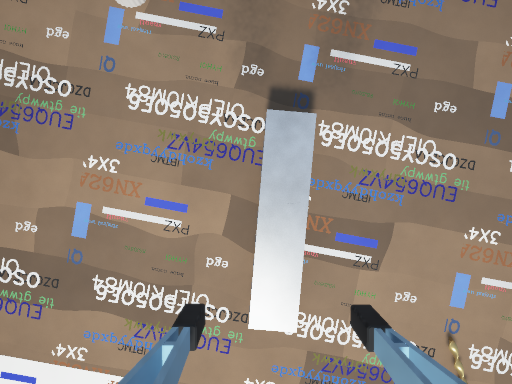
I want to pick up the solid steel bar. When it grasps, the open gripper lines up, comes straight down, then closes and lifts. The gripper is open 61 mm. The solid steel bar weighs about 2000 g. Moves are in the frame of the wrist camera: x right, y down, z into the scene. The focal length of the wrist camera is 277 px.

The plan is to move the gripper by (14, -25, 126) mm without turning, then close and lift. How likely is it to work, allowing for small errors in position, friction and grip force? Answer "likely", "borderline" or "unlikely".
unlikely

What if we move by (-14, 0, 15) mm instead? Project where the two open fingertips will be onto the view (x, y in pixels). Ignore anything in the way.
(181, 300) and (309, 301)

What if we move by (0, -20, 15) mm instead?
(211, 258) and (339, 259)

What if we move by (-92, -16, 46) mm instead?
(63, 252) and (167, 253)

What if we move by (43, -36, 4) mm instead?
(306, 228) and (445, 229)
